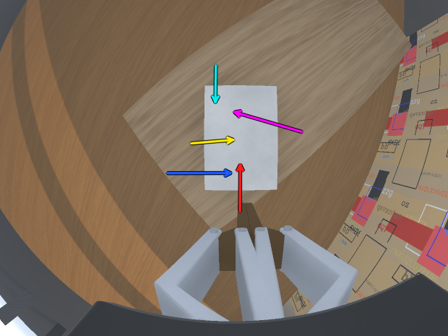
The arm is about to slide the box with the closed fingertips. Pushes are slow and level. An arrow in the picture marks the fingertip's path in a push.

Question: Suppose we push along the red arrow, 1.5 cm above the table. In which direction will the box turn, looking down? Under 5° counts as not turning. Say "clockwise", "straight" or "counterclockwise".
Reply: straight
